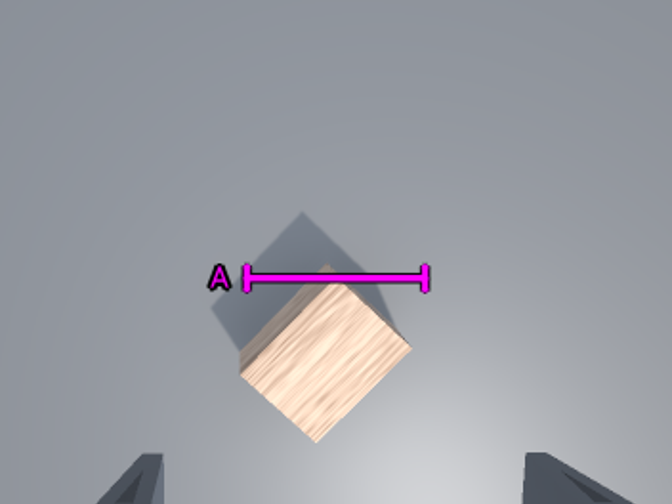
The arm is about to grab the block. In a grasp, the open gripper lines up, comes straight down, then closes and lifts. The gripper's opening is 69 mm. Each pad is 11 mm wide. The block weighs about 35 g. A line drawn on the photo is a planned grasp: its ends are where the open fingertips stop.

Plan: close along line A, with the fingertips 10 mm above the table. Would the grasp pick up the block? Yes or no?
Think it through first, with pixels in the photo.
Open fingertips: [246, 278] and [424, 278]
Way in: clear.
The fingers overlap it by 19 mm from their tips.
They meet a corner or a slope.
That's too steep for friction to hold.
Answer: No
